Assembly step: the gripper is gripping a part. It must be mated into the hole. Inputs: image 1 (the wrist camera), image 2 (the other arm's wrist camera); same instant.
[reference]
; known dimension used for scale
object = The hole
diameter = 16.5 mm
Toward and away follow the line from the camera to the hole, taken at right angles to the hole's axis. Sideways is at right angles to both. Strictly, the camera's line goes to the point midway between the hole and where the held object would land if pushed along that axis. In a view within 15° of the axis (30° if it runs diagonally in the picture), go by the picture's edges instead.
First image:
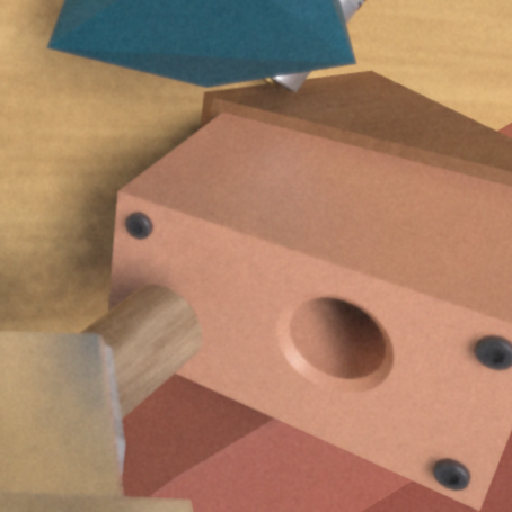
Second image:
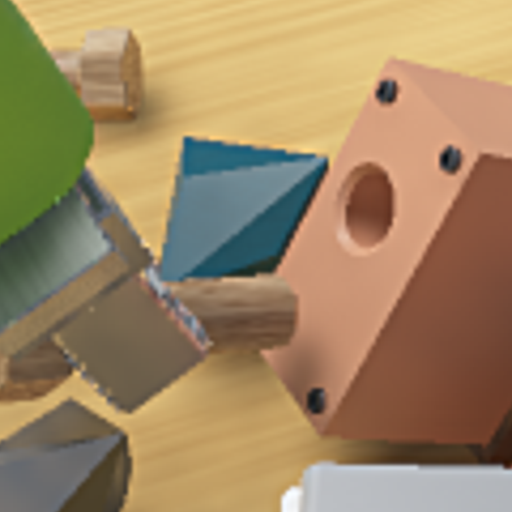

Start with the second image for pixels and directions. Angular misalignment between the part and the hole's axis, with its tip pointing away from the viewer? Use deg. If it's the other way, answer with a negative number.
-1
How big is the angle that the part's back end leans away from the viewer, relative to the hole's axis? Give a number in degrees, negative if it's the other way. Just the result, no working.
1
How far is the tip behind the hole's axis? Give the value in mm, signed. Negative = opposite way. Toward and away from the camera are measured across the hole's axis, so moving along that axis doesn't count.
12.4
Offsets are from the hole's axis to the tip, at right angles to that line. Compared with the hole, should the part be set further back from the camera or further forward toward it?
Further forward
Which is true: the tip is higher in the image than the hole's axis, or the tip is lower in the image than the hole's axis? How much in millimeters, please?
23.6 mm lower
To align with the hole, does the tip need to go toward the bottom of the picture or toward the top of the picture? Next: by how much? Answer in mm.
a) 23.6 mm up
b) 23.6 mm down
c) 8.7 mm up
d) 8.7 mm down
a
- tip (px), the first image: (172, 316)
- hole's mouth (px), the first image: (332, 343)
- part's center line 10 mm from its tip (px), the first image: (140, 342)
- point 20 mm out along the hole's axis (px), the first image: (292, 407)
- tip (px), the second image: (283, 311)
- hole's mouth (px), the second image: (363, 209)
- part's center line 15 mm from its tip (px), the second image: (224, 315)
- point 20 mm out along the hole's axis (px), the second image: (288, 197)
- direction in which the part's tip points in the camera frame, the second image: [0.80, -0.04, 0.60]
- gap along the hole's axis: 8.1 mm
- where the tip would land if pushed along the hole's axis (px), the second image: (313, 314)
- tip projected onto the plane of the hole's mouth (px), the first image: (191, 296)
